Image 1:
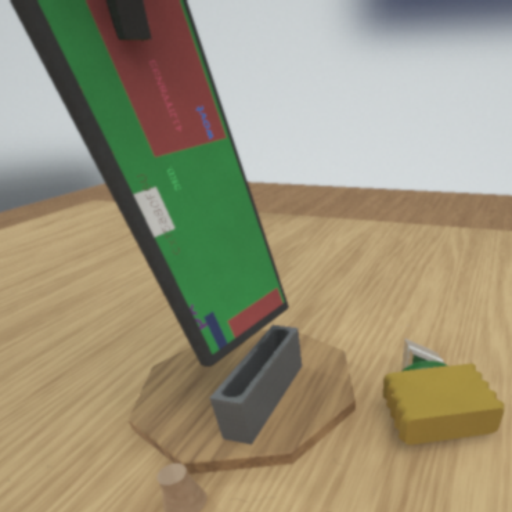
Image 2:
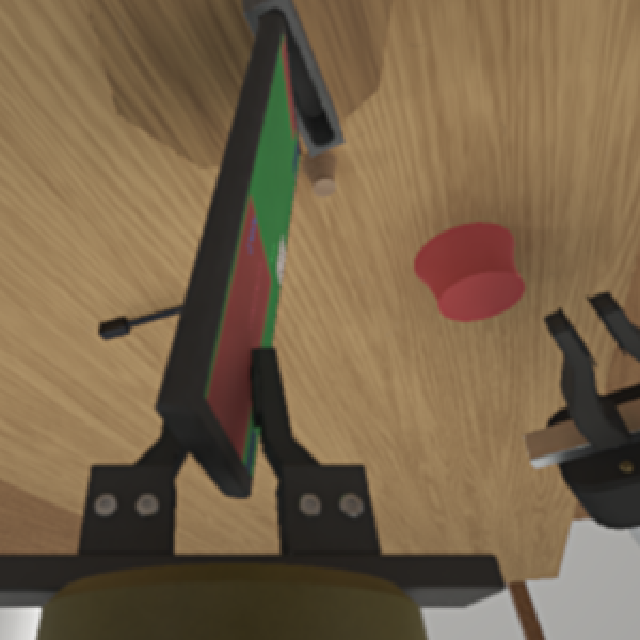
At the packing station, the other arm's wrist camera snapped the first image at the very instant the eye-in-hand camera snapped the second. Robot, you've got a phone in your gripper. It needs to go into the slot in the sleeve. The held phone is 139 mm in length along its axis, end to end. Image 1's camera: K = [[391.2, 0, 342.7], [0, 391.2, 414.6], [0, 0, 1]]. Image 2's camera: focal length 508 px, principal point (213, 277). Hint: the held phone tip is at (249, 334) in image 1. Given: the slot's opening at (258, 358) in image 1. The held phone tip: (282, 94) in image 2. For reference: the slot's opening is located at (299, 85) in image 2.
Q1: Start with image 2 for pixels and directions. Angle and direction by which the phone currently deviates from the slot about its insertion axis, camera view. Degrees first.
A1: 15° clockwise
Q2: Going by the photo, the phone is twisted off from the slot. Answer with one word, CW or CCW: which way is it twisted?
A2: CW
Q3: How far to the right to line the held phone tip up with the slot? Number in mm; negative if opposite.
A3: 7.1
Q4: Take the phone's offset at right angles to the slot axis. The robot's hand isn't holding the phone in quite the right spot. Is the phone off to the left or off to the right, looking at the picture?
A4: It's off to the left.
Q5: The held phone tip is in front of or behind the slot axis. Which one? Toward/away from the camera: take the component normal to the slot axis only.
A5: In front
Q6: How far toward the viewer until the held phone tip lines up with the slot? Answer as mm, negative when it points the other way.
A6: -4.1
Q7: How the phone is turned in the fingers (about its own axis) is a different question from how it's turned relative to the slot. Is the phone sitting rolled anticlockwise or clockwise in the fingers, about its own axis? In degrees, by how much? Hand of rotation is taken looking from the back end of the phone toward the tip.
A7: Anticlockwise, 13 degrees
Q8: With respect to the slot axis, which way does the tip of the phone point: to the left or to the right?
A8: Right
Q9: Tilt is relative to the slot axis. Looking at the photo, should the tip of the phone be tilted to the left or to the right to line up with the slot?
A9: To the left.
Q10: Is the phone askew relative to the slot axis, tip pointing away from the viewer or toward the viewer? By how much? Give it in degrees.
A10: Toward, 2 degrees
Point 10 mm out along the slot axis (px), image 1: (255, 341)
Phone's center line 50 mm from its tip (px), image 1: (206, 231)
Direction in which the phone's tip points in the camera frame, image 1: [0.23, 0.77, 0.59]
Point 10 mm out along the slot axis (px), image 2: (302, 98)
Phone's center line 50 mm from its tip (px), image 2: (264, 186)
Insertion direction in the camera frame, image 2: [0.00, -0.76, 0.65]
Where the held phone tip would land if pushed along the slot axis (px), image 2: (280, 80)
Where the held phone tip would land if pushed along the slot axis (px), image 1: (252, 351)
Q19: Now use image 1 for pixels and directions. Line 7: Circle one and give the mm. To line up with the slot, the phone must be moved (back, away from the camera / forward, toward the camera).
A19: Forward, toward the camera, 7.8 mm
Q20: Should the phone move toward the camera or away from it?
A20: toward
